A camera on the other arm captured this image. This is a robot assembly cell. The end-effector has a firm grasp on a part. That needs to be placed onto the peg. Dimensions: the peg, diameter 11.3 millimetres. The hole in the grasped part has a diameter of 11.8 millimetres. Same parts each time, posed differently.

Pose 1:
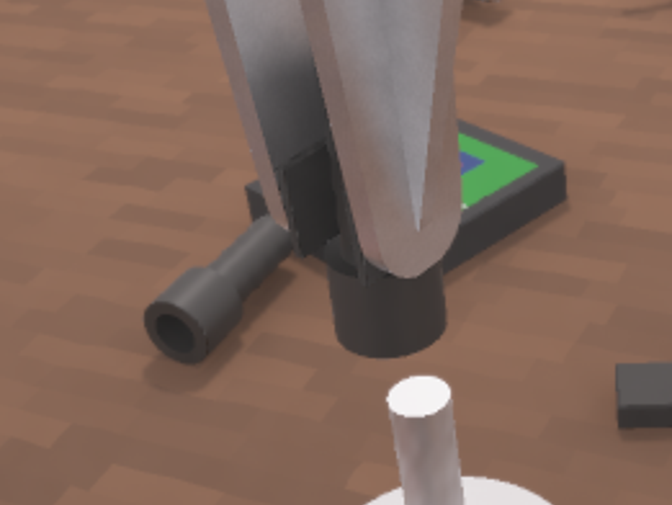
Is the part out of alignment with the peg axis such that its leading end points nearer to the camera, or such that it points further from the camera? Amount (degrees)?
Nearer, 2 deg
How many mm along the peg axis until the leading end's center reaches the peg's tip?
18 mm

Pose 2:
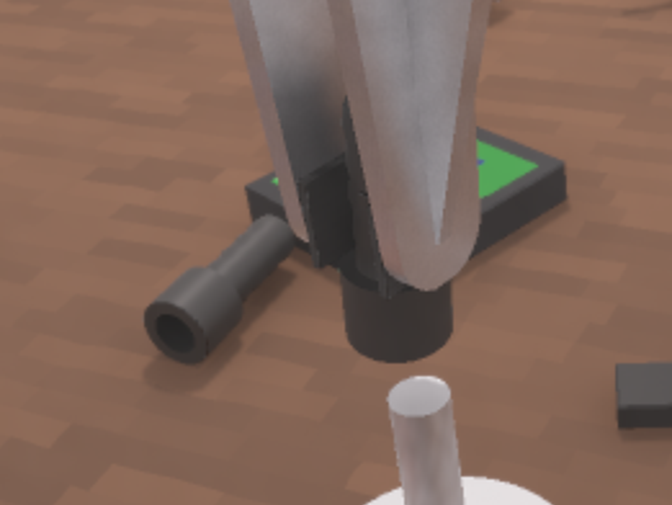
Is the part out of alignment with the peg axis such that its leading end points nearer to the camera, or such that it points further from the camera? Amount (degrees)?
Further, 5 deg
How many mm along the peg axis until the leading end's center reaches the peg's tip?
12 mm

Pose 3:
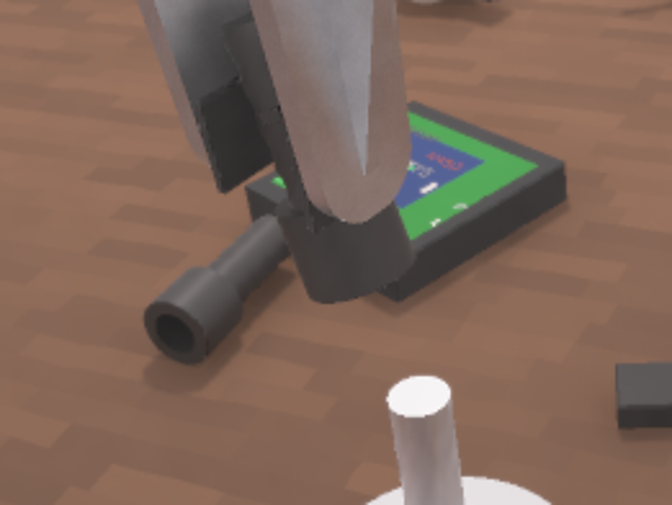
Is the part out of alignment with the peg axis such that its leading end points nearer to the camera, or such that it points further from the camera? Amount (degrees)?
Nearer, 13 deg
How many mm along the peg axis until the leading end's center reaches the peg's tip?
28 mm

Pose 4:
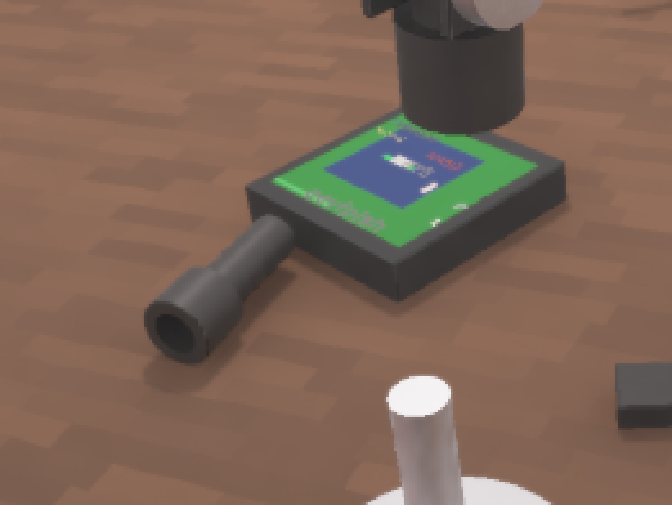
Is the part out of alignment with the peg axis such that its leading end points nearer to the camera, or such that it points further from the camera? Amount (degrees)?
Further, 3 deg
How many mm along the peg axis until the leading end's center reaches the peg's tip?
60 mm

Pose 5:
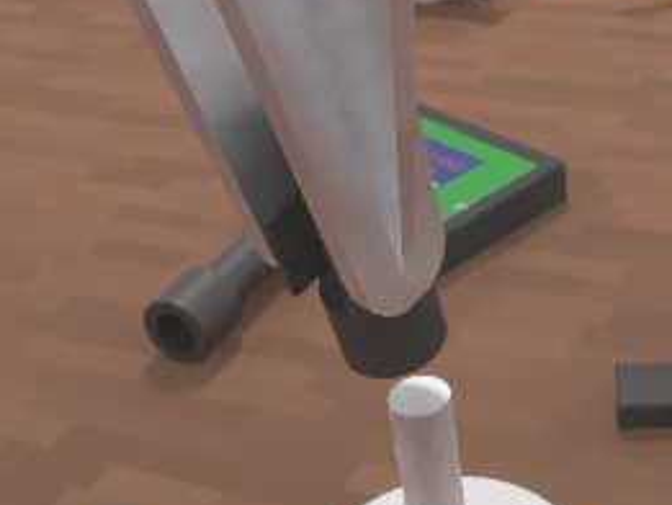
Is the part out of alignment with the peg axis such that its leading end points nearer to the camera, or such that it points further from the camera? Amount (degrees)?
Further, 8 deg
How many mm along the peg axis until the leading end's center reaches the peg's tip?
10 mm

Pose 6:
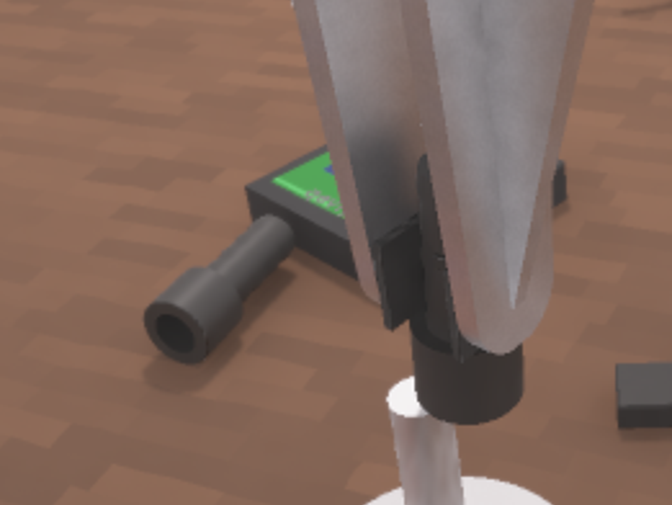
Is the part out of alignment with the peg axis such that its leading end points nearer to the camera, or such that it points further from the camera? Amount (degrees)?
Further, 3 deg
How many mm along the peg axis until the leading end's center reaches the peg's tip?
3 mm

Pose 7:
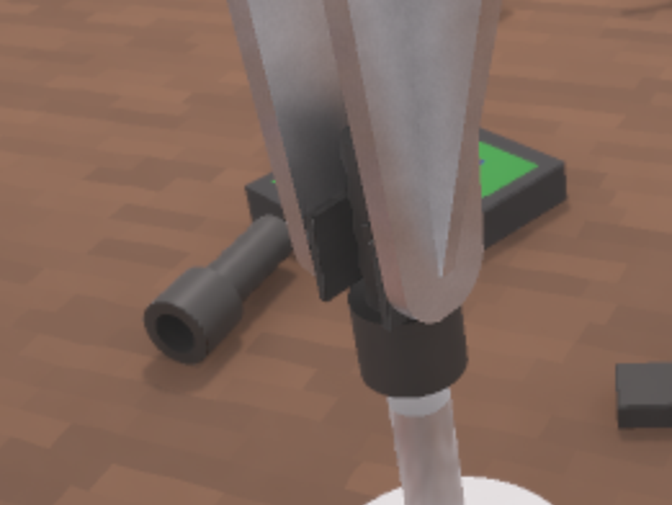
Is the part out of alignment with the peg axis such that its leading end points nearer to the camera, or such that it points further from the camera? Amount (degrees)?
0 deg
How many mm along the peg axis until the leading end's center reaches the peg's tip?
7 mm

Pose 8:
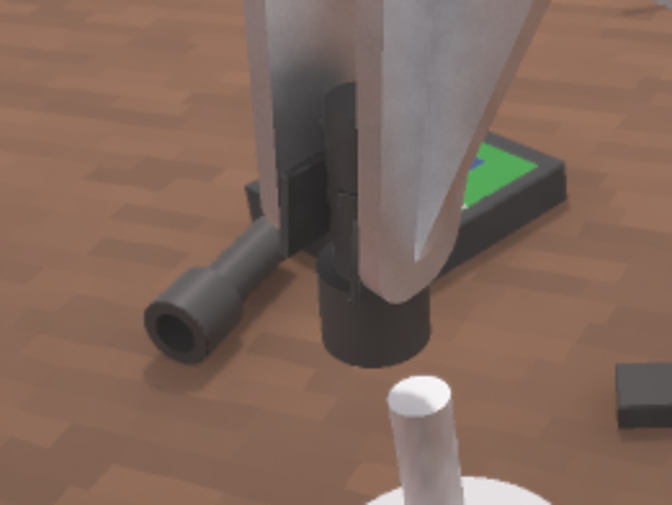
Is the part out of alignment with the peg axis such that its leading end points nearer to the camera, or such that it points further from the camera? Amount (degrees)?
Further, 2 deg
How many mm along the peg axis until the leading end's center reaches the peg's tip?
13 mm
